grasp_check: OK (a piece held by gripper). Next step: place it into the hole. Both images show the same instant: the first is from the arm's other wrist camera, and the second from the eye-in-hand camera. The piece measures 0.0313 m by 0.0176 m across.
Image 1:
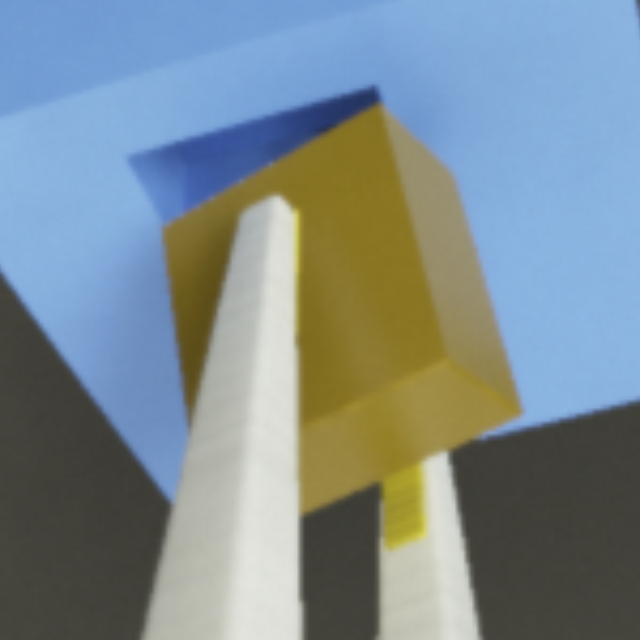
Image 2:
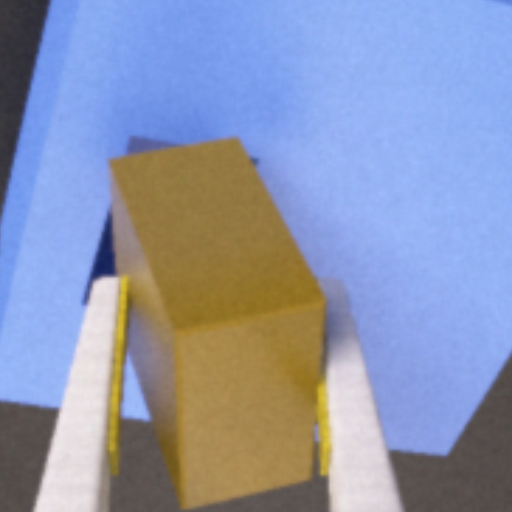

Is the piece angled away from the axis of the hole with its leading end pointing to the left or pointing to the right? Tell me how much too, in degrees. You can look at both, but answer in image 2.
12° left

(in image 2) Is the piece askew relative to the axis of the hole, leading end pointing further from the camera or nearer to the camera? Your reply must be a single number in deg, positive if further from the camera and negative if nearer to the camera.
1

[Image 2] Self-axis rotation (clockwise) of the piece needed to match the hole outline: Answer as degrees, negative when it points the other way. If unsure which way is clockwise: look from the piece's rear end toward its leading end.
16

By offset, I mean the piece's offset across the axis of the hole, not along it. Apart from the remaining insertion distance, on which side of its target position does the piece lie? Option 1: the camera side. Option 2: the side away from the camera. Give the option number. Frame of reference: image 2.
1

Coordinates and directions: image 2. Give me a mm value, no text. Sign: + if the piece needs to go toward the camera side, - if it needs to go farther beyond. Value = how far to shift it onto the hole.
-4.1

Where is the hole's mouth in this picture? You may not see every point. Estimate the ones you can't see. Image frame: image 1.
(273, 174)

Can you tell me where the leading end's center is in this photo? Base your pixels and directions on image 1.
(307, 196)

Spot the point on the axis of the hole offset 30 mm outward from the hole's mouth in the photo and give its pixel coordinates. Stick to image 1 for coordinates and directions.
(278, 361)

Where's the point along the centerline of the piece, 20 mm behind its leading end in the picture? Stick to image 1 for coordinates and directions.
(337, 336)

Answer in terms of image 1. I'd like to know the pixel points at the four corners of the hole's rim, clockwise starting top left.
(124, 156), (376, 85), (417, 193), (181, 255)

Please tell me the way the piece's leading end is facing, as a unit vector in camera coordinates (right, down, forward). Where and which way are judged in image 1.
[-0.18, -0.81, 0.56]

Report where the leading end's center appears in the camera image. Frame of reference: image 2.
(175, 237)

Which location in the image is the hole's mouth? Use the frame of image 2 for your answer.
(166, 235)

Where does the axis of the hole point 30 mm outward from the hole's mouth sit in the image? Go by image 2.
(178, 389)

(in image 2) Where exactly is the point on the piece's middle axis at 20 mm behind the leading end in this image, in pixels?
(216, 334)

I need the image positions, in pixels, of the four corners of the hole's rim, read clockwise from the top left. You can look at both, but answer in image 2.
(130, 134), (259, 159), (197, 322), (81, 304)

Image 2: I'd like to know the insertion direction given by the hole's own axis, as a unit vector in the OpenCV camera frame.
[-0.09, -0.66, 0.75]

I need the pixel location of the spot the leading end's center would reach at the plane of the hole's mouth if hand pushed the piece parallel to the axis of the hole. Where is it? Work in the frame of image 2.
(173, 212)

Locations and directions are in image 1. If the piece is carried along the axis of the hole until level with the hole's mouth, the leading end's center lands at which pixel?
(306, 165)
